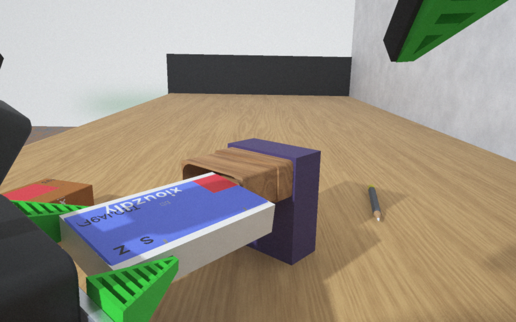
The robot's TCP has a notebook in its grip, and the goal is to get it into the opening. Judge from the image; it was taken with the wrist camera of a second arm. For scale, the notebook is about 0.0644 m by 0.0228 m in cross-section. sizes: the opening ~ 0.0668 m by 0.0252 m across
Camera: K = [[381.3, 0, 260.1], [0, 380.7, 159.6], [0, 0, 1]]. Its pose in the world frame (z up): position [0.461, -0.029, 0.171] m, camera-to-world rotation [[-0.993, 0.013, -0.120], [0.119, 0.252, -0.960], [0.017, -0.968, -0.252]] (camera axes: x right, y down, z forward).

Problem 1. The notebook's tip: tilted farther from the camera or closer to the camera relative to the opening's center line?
closer
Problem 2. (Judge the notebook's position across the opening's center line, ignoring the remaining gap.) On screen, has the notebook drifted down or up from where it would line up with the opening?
Down
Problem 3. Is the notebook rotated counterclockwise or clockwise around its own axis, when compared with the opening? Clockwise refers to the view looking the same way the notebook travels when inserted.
clockwise
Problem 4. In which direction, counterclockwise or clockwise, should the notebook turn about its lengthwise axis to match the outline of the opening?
counterclockwise
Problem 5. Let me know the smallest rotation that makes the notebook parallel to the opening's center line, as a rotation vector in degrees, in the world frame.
[1, -1, 2]
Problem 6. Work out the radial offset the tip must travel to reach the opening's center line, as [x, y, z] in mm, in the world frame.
[22.2, -24.7, 2.9]
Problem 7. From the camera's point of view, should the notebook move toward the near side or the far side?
Toward the far side.
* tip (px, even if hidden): (239, 200)
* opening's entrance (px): (209, 185)
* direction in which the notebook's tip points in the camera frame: [0.68, -0.20, 0.71]
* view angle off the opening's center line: 51.3°
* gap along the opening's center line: 1 mm
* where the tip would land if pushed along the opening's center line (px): (240, 199)
